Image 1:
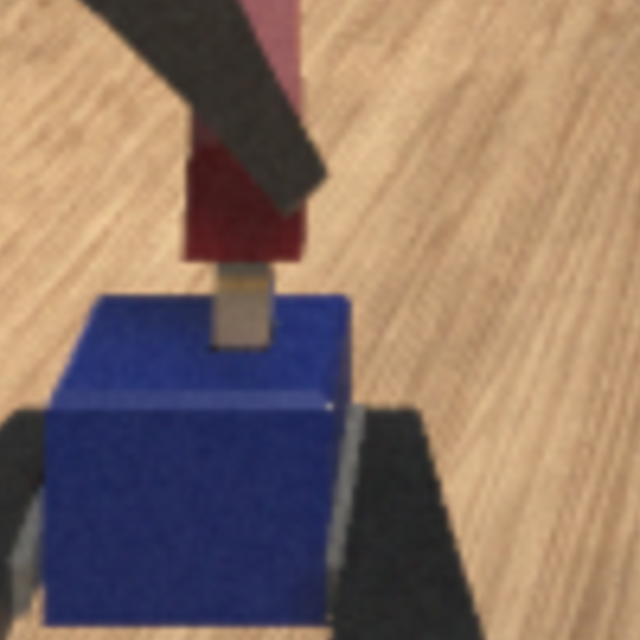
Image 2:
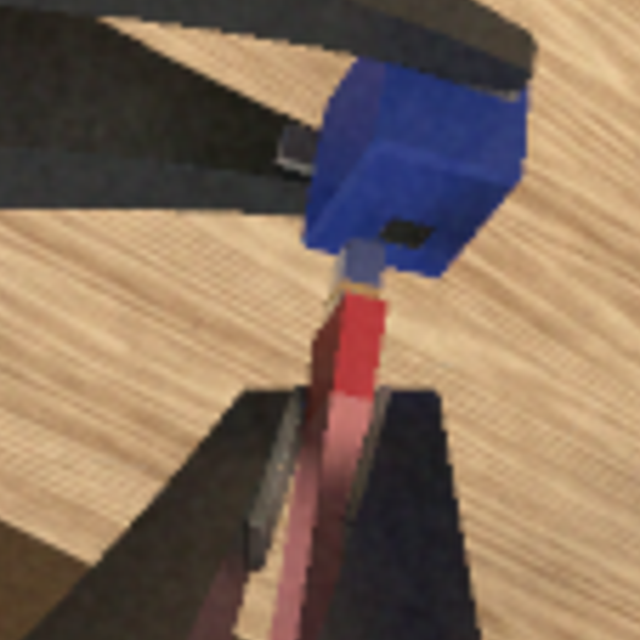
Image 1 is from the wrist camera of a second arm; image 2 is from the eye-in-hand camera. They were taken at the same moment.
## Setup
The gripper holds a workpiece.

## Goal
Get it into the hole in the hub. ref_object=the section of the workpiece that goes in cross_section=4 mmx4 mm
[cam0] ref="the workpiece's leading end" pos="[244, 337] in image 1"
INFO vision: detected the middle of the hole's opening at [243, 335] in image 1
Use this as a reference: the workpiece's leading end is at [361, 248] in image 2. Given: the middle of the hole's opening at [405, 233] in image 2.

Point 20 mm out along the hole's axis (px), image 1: [245, 73]
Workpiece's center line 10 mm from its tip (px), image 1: [246, 201]
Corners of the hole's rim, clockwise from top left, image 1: [219, 319], [276, 319], [267, 351], [209, 351]
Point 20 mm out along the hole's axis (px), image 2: [377, 457]
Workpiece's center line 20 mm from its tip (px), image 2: [327, 478]
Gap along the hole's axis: 2 mm
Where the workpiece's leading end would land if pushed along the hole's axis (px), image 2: [364, 228]
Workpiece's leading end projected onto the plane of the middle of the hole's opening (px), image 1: [244, 364]
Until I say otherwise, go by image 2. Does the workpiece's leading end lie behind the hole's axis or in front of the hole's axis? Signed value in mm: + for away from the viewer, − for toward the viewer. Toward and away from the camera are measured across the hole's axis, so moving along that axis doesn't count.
0
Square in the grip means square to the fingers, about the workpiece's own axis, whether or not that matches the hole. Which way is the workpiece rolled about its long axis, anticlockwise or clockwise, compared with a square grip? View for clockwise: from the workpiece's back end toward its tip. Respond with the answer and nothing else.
Clockwise
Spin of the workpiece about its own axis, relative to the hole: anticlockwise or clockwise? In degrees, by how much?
Unclear from this view: probably between 29° clockwise and 5° anticlockwise. I'd look again from closer, or from another side.
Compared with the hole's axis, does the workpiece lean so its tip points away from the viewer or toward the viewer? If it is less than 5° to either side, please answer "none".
none
